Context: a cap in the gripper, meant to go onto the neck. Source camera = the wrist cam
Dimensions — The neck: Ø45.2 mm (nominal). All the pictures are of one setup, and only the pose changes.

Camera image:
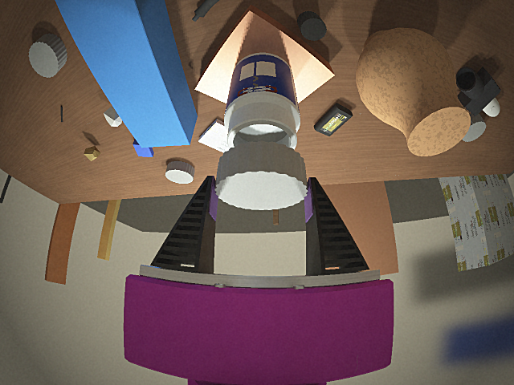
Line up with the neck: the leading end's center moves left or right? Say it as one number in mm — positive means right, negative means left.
0.0

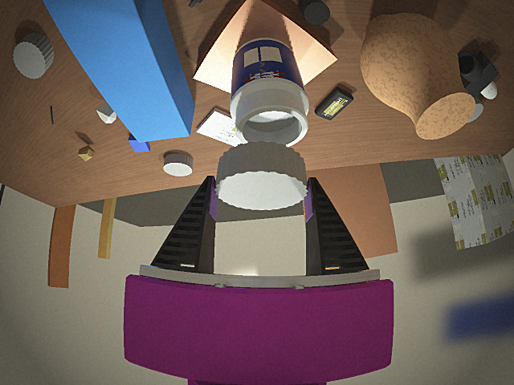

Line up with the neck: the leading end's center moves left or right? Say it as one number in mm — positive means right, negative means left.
8.1

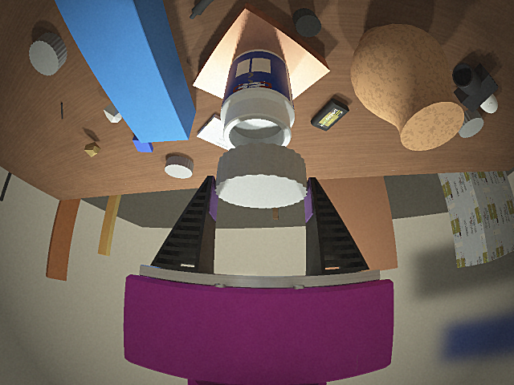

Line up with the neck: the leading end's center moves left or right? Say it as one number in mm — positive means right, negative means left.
-3.3

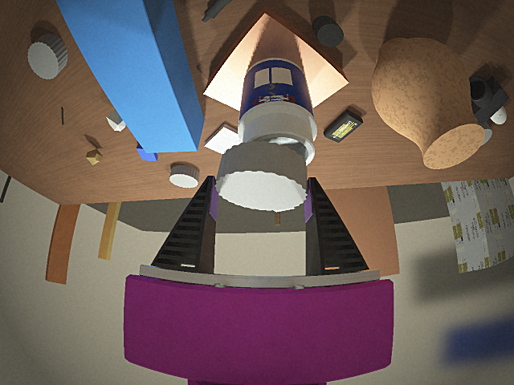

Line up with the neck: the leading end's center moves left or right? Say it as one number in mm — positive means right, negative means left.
8.9
